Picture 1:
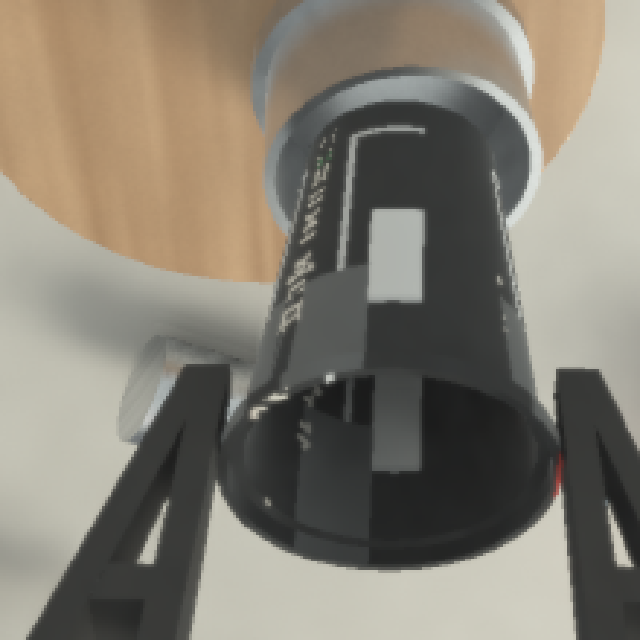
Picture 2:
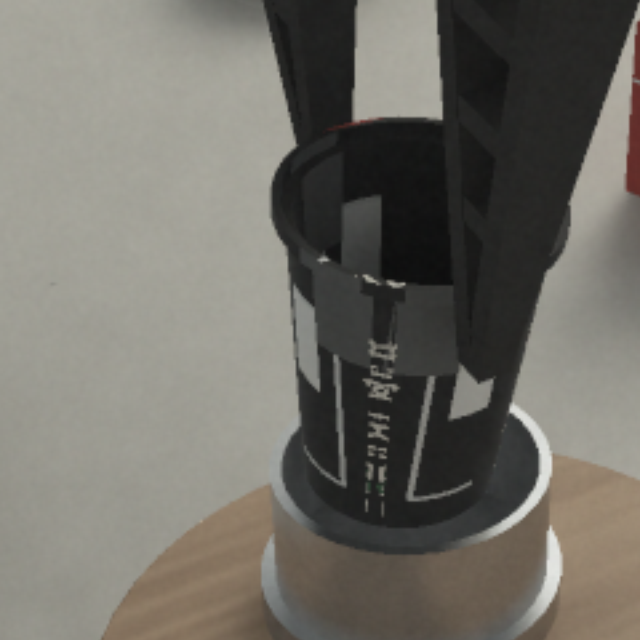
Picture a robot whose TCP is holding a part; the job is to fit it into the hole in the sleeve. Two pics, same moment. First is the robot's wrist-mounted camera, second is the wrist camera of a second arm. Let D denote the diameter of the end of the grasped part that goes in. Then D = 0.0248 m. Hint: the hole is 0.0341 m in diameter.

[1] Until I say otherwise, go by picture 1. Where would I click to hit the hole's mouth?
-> (404, 175)

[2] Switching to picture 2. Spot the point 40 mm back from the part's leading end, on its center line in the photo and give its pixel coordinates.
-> (421, 218)

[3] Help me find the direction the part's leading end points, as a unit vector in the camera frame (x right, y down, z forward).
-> [-0.19, 0.77, 0.61]

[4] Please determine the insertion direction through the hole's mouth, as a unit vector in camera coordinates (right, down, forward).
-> [-0.10, 0.82, 0.56]

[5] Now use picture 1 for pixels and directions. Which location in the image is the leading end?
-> (401, 170)

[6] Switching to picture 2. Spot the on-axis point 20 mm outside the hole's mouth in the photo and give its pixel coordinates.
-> (411, 339)

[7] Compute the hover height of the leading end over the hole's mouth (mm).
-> 1.4 mm

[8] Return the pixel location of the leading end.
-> (399, 461)

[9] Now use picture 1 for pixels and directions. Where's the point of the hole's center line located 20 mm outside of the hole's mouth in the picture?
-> (418, 294)

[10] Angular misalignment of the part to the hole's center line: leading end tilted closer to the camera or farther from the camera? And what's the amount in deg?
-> closer, 1 deg

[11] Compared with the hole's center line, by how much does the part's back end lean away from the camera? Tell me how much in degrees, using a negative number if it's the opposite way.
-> 1

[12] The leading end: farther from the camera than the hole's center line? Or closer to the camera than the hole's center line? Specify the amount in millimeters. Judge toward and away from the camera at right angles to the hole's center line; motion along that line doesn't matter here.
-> closer, 2.4 mm

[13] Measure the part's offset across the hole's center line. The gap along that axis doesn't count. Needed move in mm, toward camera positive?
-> -2.4 mm

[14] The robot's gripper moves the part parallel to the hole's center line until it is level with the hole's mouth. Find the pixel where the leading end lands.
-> (400, 163)

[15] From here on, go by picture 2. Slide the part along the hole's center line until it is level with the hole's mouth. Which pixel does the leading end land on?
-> (399, 469)

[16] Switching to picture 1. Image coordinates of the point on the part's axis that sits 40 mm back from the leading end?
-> (391, 451)

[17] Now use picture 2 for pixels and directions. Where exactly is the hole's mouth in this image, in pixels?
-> (412, 461)

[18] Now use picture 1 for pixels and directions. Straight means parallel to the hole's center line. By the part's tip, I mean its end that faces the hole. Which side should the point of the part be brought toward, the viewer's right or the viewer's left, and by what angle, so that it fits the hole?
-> The viewer's left, 6°

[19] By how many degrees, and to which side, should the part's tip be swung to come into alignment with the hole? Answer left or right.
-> 6 degrees, left

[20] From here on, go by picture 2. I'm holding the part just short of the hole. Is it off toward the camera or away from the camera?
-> It's off toward the camera.
